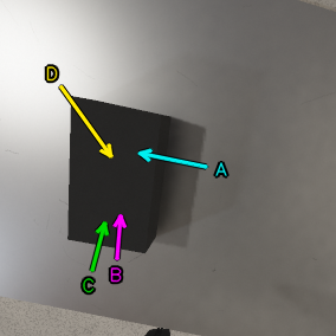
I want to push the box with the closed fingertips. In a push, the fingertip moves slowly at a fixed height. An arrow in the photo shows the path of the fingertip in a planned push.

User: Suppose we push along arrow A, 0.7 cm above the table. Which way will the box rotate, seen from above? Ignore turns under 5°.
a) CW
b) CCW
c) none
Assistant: b
